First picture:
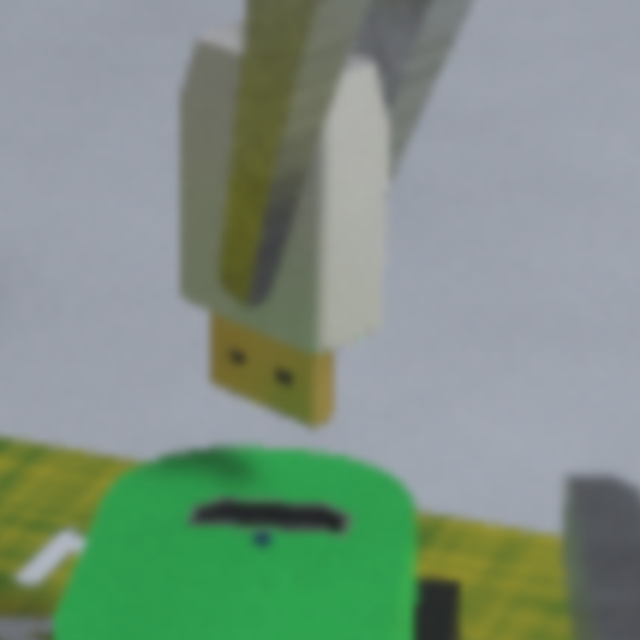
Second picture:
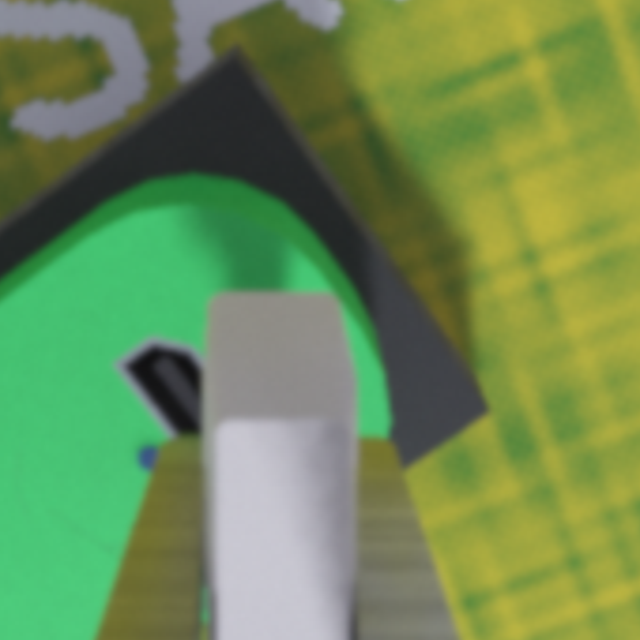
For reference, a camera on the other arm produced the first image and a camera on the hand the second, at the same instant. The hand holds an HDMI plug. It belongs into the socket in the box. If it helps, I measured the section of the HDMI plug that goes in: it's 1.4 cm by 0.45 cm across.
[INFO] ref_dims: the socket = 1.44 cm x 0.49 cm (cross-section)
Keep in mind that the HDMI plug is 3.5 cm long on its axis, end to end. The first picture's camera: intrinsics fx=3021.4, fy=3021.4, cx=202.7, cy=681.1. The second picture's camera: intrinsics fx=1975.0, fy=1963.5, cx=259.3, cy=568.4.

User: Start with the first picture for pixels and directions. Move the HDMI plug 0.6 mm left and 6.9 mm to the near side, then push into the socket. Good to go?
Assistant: No. Roll the HDMI plug 36° counterclockwise, as seen from its back end. Then make that move, and push it straight in.
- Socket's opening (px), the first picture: [270, 515]
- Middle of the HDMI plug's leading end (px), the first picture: [276, 400]
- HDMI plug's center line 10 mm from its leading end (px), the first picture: [278, 304]
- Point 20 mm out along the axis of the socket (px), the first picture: [270, 323]
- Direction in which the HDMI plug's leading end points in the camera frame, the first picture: [-0.01, 0.86, 0.51]
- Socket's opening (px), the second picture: [203, 419]
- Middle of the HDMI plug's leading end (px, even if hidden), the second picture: [271, 394]
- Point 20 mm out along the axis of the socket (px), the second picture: [192, 497]
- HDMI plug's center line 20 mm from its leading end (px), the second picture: [277, 476]
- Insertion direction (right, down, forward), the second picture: [0.01, -0.34, 0.94]
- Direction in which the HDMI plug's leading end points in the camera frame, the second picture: [-0.01, -0.35, 0.94]
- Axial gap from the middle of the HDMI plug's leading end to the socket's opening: 8.8 mm
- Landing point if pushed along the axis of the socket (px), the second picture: [271, 365]
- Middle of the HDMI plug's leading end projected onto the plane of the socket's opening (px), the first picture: [276, 481]
